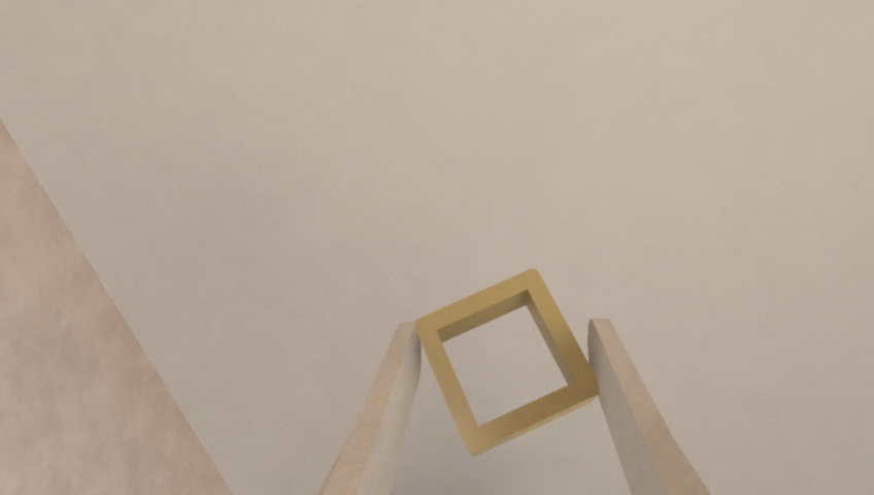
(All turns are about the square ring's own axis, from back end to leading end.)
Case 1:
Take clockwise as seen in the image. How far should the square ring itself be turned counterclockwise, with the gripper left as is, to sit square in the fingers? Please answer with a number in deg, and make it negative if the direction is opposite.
-24
